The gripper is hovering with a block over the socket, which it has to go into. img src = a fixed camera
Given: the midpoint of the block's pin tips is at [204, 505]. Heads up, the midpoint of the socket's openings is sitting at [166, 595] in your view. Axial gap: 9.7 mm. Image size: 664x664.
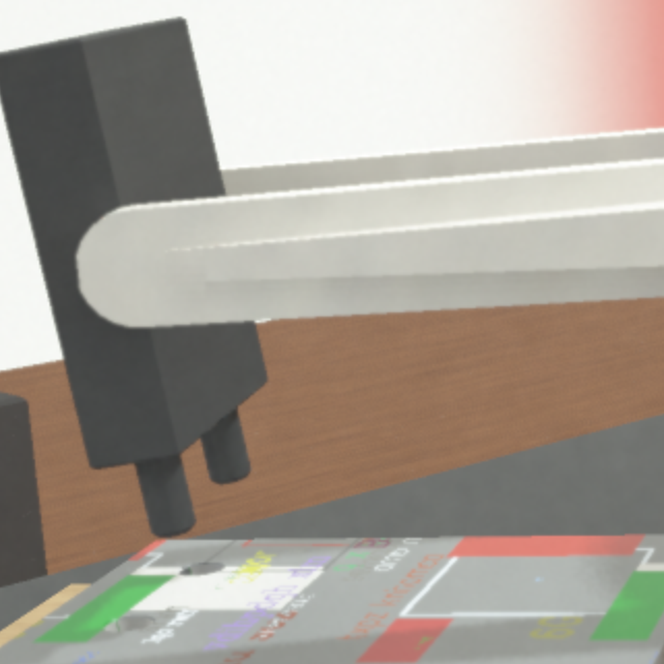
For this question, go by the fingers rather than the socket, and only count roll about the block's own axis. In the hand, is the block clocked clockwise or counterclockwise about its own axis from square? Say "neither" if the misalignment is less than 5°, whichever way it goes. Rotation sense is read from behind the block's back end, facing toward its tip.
Clockwise

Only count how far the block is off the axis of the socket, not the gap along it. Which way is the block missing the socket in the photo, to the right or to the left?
It's missing it to the right.

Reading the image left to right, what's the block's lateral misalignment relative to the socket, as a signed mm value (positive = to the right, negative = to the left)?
+4.8 mm

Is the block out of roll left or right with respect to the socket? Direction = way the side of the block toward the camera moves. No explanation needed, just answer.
Right

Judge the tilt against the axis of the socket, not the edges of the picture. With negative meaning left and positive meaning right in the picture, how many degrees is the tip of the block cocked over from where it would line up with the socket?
7°

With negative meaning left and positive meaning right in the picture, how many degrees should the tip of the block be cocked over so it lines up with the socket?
-7°
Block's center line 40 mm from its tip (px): [115, 126]
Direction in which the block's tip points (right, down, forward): [0.18, 0.97, 0.19]
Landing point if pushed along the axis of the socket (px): [213, 595]
